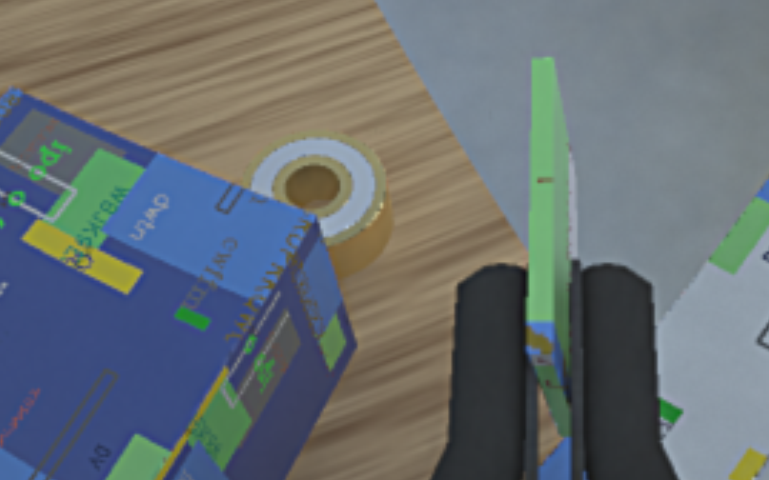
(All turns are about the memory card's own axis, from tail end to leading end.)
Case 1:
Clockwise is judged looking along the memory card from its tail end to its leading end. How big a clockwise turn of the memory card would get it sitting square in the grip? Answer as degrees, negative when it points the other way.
6.3

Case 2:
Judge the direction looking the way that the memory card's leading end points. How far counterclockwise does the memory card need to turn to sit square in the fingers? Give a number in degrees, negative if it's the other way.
-6.3

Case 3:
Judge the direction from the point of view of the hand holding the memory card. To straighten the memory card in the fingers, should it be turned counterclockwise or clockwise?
Clockwise

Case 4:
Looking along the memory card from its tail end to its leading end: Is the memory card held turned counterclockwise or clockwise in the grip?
Counterclockwise
